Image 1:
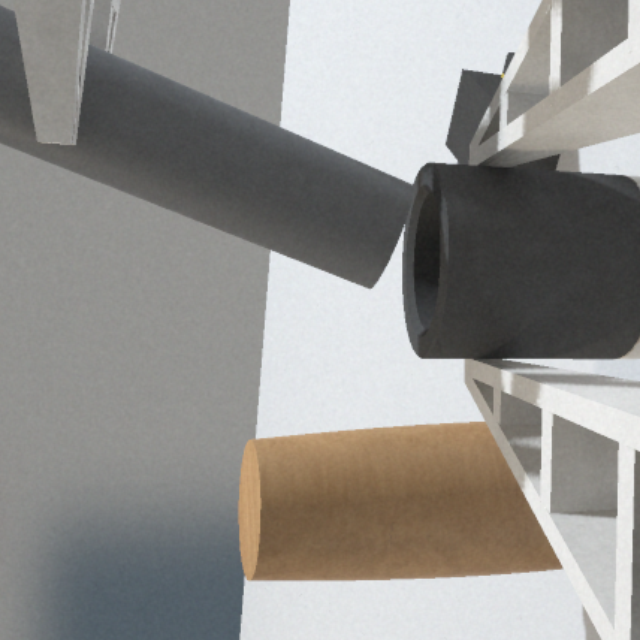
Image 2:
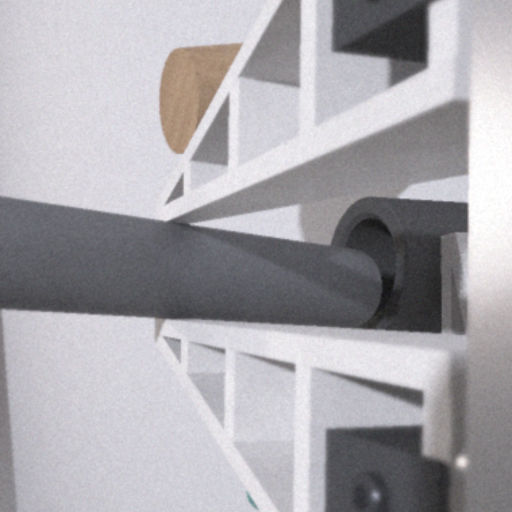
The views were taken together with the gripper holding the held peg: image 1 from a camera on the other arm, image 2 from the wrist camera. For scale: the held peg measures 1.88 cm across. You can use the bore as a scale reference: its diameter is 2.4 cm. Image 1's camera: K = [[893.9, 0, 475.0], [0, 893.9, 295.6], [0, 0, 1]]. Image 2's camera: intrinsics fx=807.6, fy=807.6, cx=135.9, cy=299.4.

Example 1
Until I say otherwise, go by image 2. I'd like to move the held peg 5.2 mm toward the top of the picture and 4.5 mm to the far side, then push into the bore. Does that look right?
No. Tilt the held peg's back end 3° toward the bottom of the picture and 20° to the far side, pivoting on its leading end. Then make that move, and guide it straight in.
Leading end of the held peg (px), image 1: [390, 236]
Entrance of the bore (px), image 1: [421, 260]
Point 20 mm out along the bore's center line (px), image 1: [305, 257]
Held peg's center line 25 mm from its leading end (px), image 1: [244, 176]
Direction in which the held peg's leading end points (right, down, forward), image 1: [0.89, 0.36, 0.26]
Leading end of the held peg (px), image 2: [348, 288]
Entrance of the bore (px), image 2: [363, 267]
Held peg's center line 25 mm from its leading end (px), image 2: [273, 281]
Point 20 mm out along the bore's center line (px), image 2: [288, 265]
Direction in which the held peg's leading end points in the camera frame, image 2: [0.80, 0.06, 0.60]
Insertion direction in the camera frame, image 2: [0.96, 0.02, 0.29]
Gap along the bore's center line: 6.8 mm
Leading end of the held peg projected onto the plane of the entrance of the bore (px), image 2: [373, 289]
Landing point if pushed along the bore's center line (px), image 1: [430, 238]

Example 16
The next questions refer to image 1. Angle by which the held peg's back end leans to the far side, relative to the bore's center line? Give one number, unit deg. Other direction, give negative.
1

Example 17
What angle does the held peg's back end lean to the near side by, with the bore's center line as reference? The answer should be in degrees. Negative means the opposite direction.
-1

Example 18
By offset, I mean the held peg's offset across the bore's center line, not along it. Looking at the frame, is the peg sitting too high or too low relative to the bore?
Too high

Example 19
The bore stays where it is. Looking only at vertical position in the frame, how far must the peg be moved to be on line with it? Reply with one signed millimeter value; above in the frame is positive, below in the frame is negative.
-3.9 mm
